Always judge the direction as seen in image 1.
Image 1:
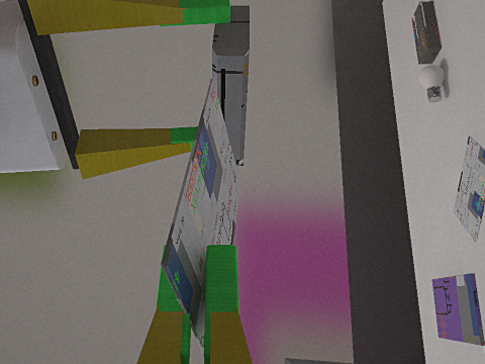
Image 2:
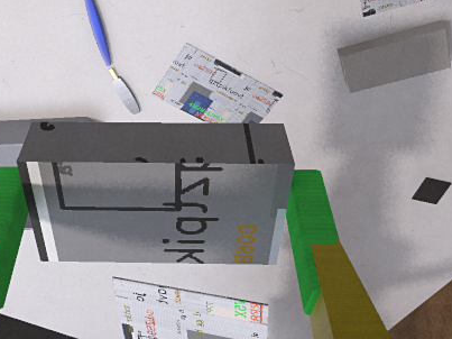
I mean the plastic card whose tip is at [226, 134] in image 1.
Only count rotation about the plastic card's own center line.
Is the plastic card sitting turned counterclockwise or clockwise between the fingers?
counterclockwise
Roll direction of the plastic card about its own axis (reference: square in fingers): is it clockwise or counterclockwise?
counterclockwise
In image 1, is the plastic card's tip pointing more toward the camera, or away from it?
away
